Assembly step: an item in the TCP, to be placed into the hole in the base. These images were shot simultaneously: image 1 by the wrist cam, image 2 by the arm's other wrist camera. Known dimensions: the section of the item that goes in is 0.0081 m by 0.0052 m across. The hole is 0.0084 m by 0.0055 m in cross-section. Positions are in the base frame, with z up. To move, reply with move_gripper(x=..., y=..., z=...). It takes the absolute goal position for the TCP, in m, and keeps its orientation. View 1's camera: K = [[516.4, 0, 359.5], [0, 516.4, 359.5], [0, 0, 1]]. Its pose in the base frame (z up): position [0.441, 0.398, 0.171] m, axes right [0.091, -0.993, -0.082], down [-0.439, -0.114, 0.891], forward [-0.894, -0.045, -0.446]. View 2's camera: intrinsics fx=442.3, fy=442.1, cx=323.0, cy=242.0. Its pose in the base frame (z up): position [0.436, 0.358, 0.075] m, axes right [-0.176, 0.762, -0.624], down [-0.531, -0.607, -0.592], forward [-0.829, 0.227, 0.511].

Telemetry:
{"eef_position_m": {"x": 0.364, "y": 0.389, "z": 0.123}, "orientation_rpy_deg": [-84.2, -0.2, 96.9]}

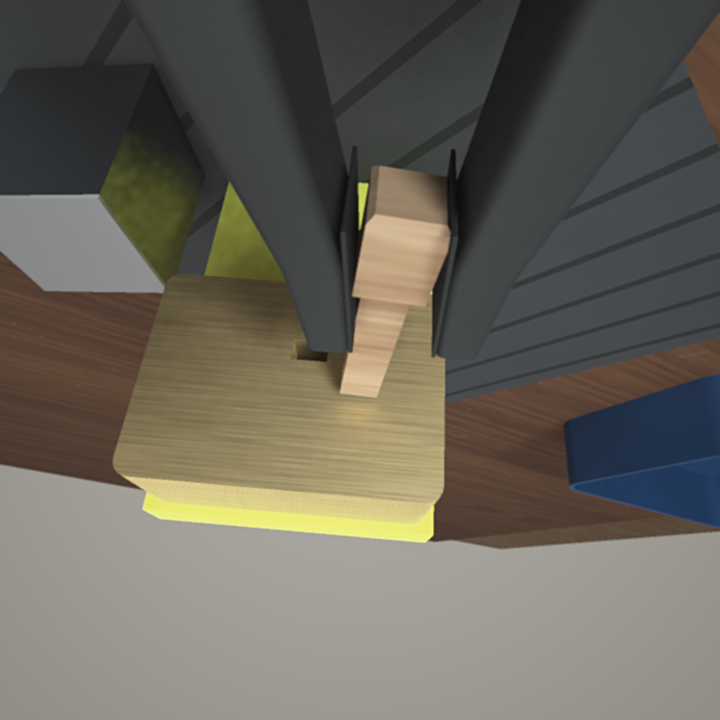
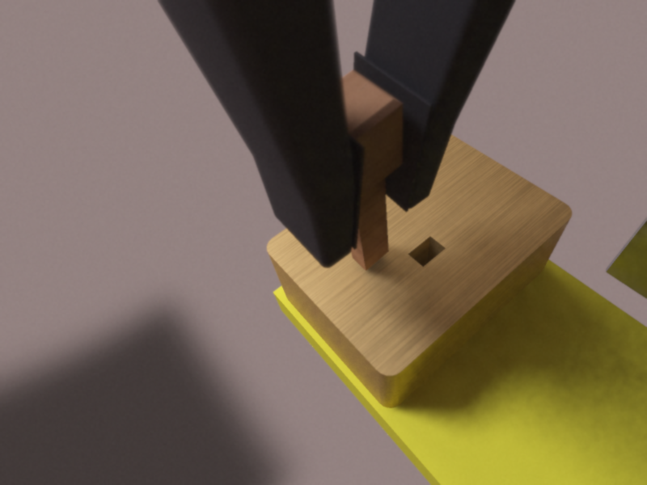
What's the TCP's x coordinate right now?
0.364 m
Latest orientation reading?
[-84.2, -0.2, 96.9]
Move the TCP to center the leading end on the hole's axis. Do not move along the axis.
move_gripper(x=0.363, y=0.401, z=0.115)
